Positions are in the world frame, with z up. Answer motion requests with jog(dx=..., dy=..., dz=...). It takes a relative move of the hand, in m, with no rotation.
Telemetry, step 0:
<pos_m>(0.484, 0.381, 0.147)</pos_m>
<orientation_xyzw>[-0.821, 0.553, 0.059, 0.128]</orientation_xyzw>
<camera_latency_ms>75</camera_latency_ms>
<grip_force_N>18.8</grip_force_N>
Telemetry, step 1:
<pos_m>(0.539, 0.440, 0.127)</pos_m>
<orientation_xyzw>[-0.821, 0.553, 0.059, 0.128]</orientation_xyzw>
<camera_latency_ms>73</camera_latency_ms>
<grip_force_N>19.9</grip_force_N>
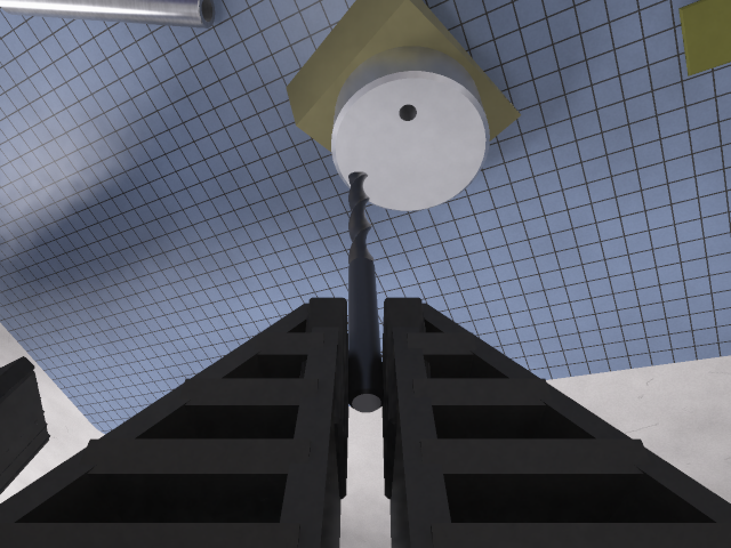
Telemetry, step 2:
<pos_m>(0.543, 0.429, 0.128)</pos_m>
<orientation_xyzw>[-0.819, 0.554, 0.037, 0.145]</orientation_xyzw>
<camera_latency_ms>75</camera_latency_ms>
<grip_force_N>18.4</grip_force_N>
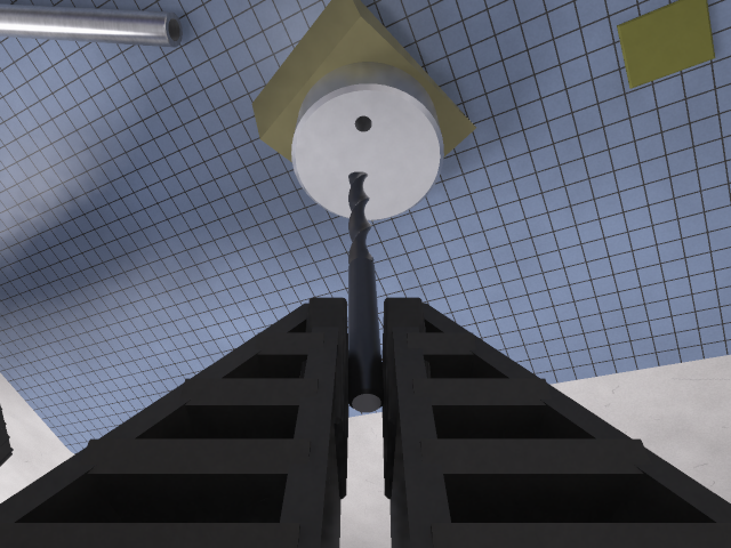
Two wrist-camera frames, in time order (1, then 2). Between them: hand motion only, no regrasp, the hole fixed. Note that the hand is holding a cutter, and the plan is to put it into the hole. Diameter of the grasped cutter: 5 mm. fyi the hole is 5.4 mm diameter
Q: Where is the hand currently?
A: (0.543, 0.429, 0.128)

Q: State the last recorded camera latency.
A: 75 ms

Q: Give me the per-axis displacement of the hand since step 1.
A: (0.004, -0.011, 0.001)
